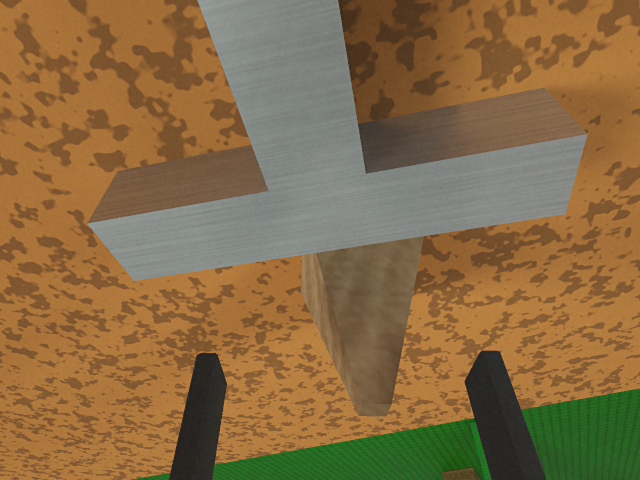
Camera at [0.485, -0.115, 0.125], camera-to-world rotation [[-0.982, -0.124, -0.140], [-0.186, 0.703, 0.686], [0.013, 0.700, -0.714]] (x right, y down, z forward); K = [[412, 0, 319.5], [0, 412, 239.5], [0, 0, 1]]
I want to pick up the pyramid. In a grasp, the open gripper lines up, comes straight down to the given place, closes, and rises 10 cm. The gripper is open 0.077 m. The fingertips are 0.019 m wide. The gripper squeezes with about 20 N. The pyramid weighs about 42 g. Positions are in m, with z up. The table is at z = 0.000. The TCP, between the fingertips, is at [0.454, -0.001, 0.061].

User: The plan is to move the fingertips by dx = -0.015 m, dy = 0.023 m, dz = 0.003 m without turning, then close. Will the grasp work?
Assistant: Yes.

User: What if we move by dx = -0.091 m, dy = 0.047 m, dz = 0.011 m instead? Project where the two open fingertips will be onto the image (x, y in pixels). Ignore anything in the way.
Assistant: [448, 467] and [638, 465]

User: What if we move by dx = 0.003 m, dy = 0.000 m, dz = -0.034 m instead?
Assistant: [229, 281] and [437, 280]

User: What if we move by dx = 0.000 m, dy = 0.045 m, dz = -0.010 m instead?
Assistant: [224, 400] and [415, 398]

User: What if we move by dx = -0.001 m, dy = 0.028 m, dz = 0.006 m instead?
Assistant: [221, 423] and [442, 420]

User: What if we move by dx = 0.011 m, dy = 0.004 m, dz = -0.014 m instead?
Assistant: [195, 332] and [422, 330]

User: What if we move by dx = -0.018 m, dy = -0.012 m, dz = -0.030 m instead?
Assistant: [288, 274] and [508, 273]

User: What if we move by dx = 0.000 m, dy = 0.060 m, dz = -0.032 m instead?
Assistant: [230, 367] and [396, 366]
